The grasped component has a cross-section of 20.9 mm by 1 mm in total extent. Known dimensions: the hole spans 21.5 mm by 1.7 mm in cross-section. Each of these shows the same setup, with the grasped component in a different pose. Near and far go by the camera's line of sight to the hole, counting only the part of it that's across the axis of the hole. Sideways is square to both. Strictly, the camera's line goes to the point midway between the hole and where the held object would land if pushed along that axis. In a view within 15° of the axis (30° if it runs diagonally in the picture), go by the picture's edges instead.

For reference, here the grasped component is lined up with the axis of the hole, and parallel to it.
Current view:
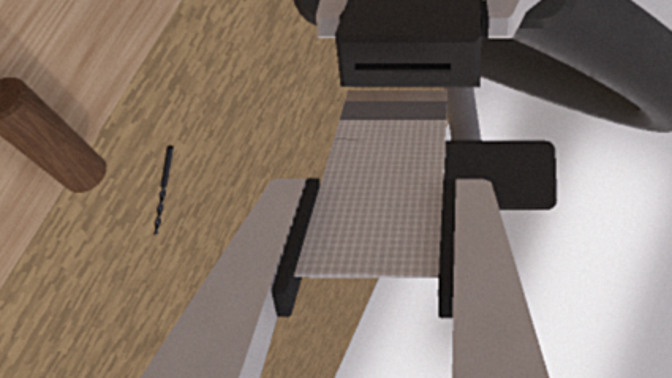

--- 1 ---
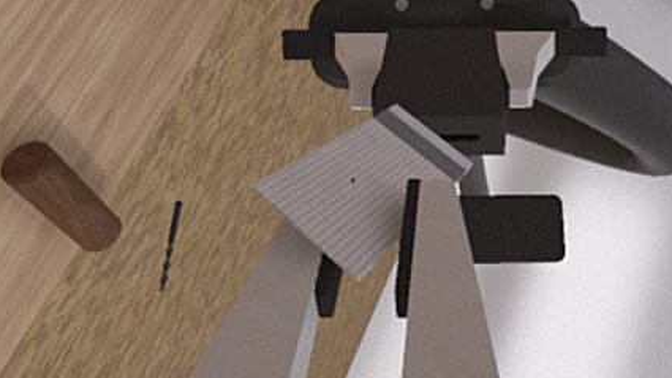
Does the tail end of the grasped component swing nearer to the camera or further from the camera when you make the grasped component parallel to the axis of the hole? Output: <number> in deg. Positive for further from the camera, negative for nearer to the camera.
15

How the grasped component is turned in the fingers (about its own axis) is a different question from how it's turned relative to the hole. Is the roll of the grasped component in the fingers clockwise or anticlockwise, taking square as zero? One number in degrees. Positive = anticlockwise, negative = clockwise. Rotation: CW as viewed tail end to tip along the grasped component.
-32

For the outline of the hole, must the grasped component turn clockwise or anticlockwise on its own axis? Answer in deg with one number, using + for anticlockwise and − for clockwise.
29

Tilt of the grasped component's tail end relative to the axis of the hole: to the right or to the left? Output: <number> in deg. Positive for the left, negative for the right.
23

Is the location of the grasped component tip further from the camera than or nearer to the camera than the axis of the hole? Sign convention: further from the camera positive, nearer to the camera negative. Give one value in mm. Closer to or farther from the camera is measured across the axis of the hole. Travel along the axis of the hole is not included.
-11.8

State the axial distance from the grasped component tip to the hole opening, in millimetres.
15.7

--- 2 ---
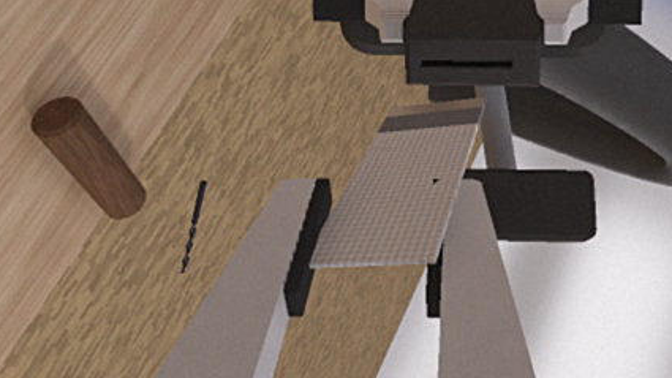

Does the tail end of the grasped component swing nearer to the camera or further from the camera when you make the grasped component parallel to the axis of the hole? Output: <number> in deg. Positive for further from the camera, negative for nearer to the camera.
-1

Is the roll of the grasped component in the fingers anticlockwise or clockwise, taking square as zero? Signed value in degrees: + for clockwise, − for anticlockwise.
-13

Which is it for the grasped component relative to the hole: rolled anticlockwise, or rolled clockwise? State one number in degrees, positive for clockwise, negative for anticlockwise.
-13

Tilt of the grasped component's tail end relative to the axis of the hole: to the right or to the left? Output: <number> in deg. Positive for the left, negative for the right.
9

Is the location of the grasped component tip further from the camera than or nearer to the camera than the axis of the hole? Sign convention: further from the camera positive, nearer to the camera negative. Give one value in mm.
1.5

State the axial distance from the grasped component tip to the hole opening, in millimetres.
17.4

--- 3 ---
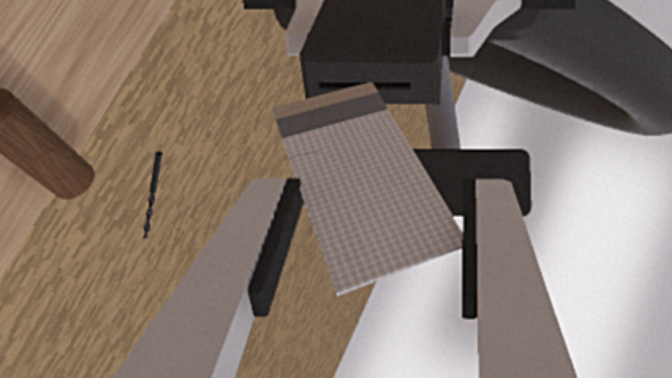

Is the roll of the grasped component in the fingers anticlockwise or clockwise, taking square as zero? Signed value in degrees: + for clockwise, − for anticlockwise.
0

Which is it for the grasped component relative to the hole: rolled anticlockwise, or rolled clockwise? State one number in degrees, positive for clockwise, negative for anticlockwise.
0

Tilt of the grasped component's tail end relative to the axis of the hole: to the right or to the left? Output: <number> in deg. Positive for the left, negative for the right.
-25

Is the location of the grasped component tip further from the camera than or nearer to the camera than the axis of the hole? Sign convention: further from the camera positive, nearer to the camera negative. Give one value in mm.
-5.9

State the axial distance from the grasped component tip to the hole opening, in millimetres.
16.1

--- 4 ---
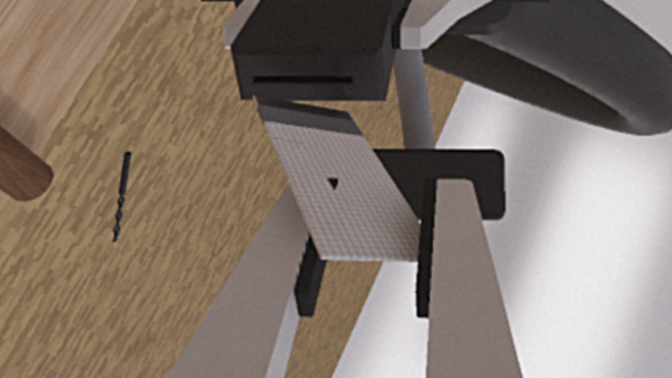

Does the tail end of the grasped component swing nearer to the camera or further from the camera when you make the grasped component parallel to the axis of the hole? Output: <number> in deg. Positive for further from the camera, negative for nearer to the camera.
15

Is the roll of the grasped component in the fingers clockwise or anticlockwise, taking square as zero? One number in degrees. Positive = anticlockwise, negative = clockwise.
-28

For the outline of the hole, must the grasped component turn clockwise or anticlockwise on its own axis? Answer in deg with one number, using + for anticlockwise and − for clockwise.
28

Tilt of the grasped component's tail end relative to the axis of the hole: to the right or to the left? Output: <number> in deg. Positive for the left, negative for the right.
-24

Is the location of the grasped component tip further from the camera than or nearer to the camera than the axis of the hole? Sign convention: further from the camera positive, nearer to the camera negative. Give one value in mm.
1.2

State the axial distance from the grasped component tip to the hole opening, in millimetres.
6.5

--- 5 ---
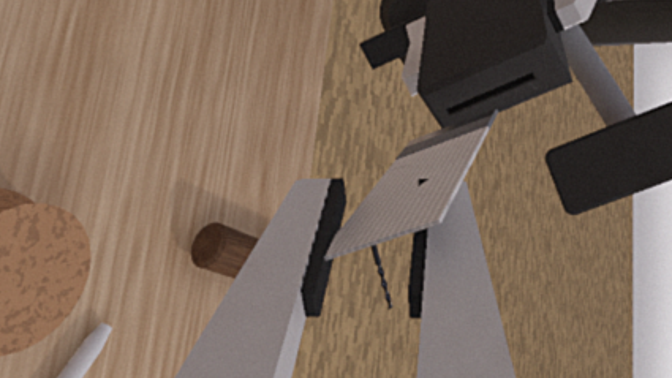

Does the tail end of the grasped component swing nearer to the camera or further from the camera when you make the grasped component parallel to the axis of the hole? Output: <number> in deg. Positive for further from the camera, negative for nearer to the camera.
17

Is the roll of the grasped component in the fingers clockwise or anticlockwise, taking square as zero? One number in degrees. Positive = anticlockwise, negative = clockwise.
25

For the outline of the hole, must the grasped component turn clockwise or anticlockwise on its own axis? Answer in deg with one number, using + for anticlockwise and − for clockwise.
1

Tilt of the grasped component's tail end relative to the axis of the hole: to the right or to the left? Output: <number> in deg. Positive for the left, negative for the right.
12

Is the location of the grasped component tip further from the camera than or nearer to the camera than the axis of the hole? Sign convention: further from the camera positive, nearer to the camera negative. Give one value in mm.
2.3

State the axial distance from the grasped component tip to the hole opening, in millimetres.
8.7

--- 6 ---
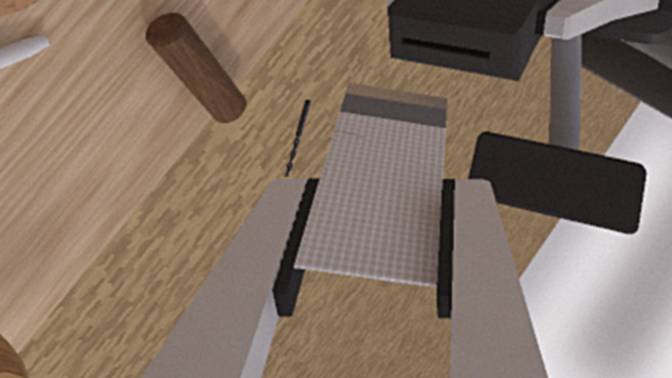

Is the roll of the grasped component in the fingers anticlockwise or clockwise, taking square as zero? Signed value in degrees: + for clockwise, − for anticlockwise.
11

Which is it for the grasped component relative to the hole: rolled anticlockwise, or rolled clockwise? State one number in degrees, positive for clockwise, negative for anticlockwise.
11

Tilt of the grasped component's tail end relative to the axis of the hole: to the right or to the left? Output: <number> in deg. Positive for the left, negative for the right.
-16

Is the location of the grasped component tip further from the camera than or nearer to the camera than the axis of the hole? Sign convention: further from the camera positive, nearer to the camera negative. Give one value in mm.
3.4

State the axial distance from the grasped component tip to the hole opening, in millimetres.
18.0

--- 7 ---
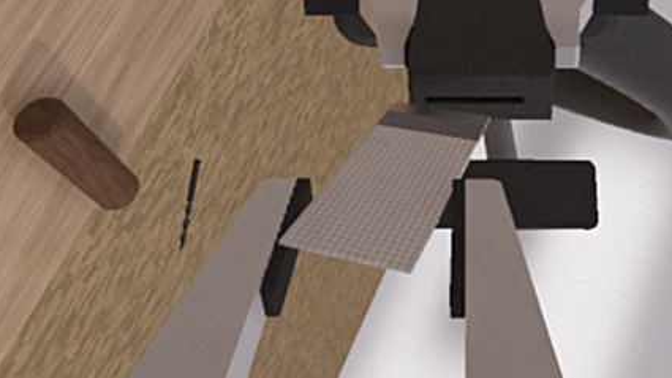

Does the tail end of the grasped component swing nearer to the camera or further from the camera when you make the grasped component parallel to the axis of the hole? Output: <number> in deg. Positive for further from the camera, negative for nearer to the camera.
8

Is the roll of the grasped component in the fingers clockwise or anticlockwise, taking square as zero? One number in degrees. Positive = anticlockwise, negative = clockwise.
-1

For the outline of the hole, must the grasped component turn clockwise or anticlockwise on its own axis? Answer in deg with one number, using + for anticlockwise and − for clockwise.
0

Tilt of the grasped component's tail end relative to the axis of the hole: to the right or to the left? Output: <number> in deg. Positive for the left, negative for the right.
16

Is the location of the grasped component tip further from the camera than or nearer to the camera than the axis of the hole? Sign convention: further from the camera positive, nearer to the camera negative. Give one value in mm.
-1.4

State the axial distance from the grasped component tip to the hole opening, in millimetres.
6.3
